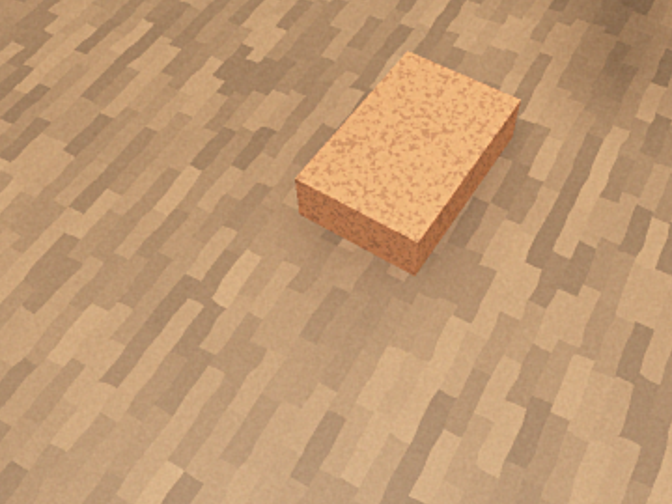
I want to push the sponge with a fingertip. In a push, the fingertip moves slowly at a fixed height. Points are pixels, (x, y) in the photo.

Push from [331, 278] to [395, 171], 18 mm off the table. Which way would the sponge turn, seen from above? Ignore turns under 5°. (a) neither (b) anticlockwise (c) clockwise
a
